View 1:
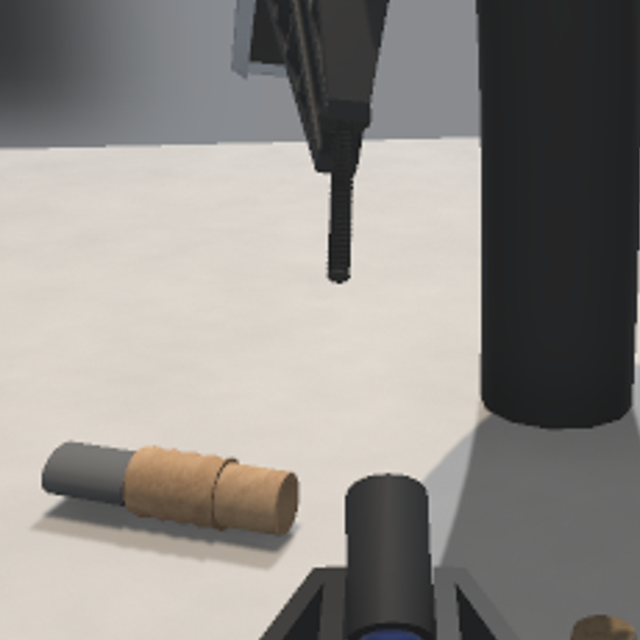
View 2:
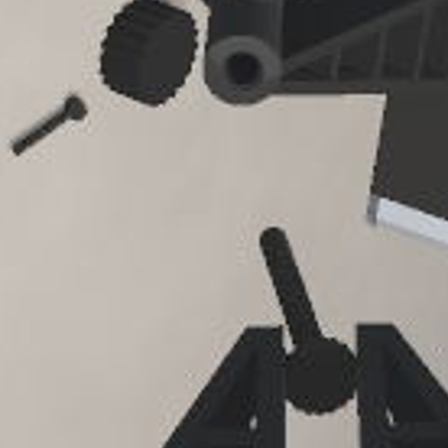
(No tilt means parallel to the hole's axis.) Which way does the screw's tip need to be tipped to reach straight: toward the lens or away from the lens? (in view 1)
Toward the lens, by 10°.
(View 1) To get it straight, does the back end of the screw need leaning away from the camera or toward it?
Away from the camera
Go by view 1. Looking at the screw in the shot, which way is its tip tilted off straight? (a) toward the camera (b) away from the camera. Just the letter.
b
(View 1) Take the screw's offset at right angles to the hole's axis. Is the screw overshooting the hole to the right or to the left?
left
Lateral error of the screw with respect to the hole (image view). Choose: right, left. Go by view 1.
Left
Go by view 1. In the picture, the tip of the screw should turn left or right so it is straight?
right
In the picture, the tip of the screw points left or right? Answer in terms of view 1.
left
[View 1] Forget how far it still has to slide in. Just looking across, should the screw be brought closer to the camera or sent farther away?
farther away
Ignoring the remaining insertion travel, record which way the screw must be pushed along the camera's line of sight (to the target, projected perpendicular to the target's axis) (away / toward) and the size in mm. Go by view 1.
Away, 5 mm
